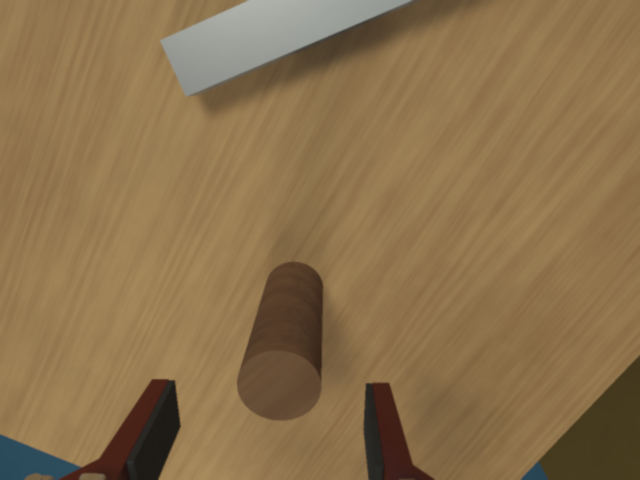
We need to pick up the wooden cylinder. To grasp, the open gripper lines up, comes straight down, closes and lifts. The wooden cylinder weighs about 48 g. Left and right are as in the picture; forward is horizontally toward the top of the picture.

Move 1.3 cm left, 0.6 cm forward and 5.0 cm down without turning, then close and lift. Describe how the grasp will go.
It's held firmly, and lifts cleanly.

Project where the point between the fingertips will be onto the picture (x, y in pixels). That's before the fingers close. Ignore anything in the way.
(255, 320)
